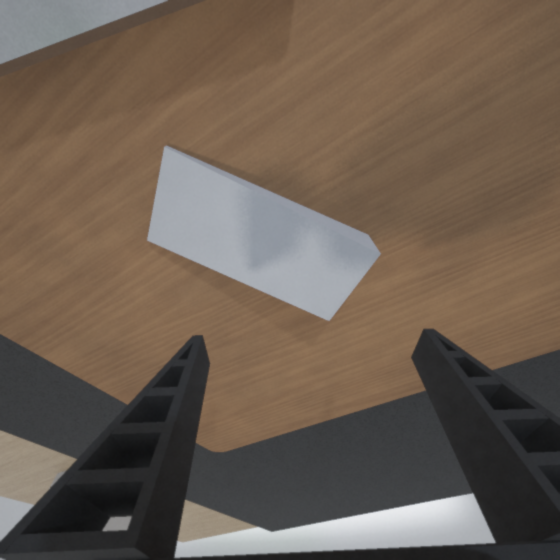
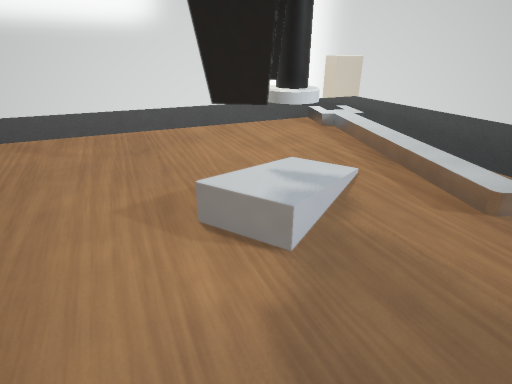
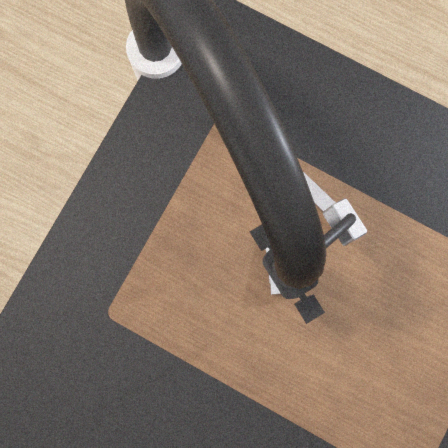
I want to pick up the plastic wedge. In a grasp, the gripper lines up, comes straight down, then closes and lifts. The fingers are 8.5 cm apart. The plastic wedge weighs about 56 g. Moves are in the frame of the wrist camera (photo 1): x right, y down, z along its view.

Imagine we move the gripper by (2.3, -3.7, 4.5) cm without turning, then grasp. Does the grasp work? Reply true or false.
false

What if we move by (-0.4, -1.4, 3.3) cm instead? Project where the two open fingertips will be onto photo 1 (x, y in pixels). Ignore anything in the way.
(215, 306) and (376, 301)

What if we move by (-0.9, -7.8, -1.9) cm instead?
(162, 127) and (418, 124)
